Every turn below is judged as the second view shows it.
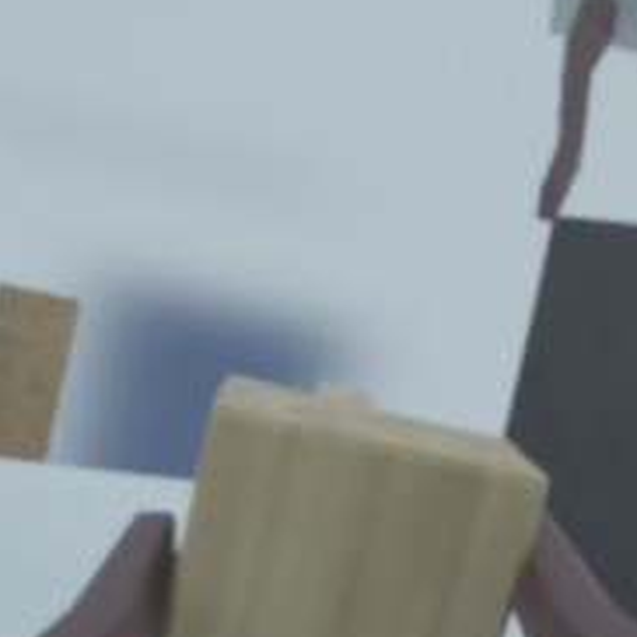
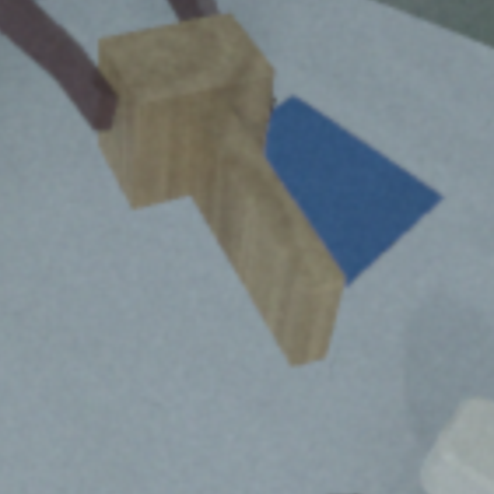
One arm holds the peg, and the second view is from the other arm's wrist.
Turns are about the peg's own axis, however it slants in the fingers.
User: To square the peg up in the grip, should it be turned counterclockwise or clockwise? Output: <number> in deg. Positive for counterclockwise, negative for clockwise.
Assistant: -14
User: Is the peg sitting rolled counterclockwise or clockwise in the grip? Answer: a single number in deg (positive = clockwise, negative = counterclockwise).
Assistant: -14
